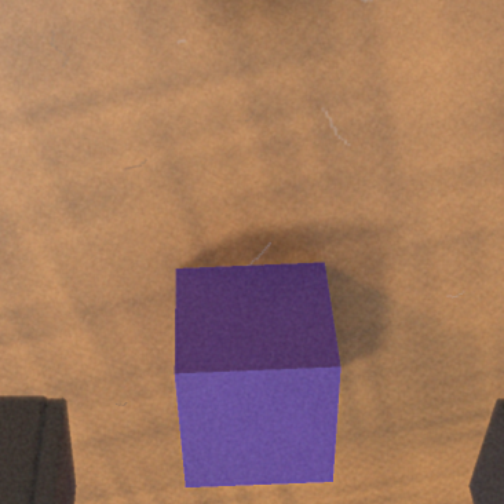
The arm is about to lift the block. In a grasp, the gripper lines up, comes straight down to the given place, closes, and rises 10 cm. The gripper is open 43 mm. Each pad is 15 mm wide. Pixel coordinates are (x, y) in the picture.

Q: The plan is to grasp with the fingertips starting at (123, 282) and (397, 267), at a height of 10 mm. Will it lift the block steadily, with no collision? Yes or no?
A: No
